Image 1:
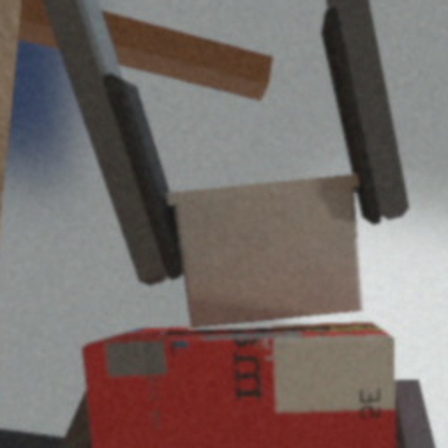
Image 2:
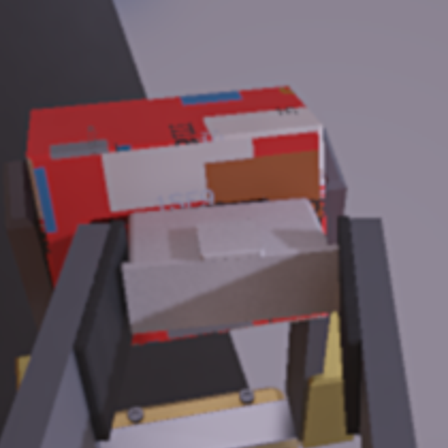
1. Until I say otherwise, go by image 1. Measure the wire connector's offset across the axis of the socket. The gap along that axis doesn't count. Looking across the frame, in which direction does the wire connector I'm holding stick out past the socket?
To the right.

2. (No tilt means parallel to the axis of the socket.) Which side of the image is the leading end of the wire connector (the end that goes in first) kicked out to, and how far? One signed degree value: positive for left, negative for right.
-4°

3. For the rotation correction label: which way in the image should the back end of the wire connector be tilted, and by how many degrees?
Right, 4°

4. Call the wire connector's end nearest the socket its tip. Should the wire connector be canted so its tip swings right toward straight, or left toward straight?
Left
